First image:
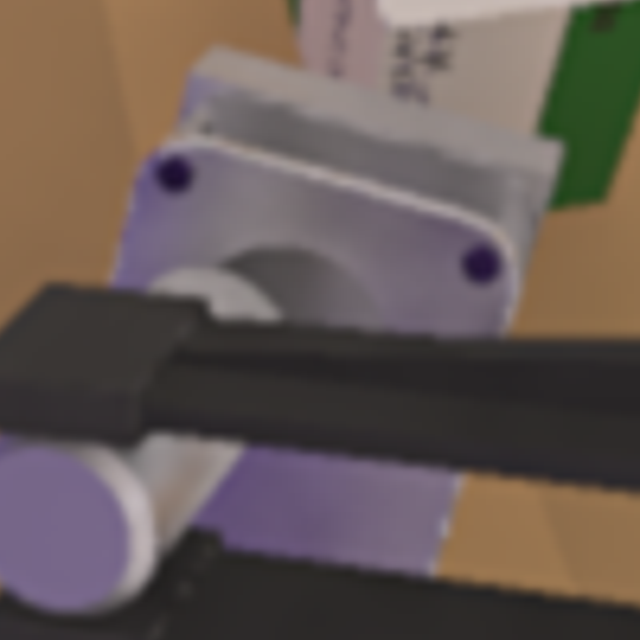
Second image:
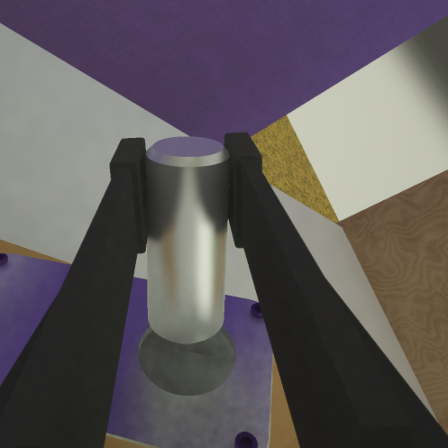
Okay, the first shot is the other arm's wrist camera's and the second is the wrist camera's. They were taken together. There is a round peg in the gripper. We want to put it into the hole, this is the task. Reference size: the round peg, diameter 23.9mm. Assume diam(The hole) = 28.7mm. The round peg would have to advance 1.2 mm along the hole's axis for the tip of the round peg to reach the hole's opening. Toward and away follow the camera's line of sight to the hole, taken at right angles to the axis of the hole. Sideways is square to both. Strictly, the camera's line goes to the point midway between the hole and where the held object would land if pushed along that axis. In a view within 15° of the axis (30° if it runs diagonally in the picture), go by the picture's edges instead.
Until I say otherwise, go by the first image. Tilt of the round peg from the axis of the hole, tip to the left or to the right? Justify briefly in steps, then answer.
Tip at (213, 344)
50 mm back along its center line: (75, 501)
If it were straight, that would be at (117, 497)
The difference has a component of 35.3 px to the left
At about 8.64 px/mm, that's 35.3 / 8.64 = 4.1 mm
Its rear end leans asin(4.1 / 50) = 5° that way, so its tip points to the right
Answer: right

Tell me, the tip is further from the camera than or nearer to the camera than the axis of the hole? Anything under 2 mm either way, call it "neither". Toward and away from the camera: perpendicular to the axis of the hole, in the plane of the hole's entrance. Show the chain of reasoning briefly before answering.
The first image: tip at (213, 344), hole at (284, 344)
The second image: tip at (185, 320), hole at (187, 349)
Let g be the gap along the axis, d the offset away from the first image's camera, and s the offset to the right in the first image
s ≈ -8.4 mm
In the first image it looks 4.7 mm out along the axis: 0.4 g + 0.92 d + 0.03 s = 4.7
In the second image it looks 8.1 mm out along the axis: 0.66 g + 0.32 d - 0.68 s = 8.1
Solving: g = 1.3 mm, d = 4.8 mm
Answer: further

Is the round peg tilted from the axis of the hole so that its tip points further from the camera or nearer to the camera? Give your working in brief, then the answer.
Tip at (213, 344)
50 mm back along its center line: (75, 501)
If it were straight, that would be at (117, 497)
The difference has a component of 25.9 px further from the camera
At about 7.58 px/mm, that's 25.9 / 7.58 = 3.4 mm
Its rear end leans asin(3.4 / 50) = 4° that way, so its tip points nearer to the camera
Answer: nearer
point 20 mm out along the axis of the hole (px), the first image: (254, 399)
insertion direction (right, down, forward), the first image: [0.23, -0.28, 0.93]
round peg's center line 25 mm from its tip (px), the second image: (186, 249)
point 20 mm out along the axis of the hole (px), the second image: (189, 295)
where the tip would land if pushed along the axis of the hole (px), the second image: (185, 323)
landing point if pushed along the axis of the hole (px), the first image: (215, 341)

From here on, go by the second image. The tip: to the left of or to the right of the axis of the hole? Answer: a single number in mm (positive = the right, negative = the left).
-0.8
